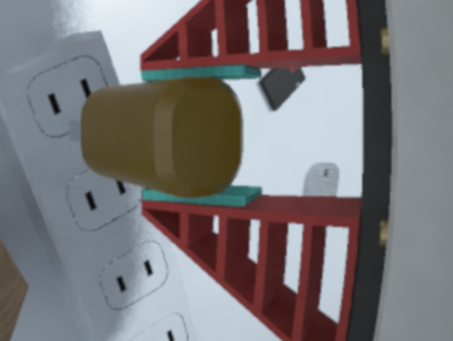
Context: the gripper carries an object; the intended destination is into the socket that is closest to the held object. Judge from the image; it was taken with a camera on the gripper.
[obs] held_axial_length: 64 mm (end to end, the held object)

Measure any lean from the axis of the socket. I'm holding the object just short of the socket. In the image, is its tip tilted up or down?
Down
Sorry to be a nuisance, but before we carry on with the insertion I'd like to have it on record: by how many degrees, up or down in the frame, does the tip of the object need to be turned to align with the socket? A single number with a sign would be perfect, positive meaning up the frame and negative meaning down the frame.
+5°
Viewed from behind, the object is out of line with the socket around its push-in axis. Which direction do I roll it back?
Counterclockwise
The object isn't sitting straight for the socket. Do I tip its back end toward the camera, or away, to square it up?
Away
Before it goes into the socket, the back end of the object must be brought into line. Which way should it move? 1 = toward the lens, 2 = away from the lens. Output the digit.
2
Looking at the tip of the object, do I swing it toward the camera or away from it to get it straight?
Toward
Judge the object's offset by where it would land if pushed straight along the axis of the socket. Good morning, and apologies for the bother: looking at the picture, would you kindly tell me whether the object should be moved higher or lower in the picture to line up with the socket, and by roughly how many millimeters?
Higher, by 9 mm
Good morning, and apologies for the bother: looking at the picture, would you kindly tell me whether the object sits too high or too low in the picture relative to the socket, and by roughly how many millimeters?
Too low, by 9 mm
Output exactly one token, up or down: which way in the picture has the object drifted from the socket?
down
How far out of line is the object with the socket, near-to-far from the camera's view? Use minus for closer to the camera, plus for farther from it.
+2 mm
